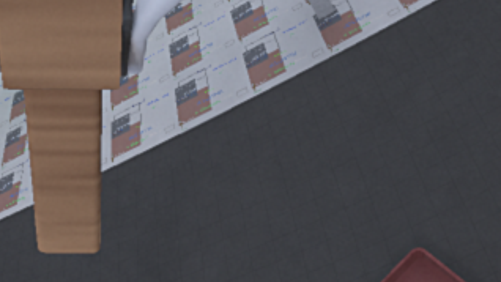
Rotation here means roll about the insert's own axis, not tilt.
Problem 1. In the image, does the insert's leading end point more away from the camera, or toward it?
Away
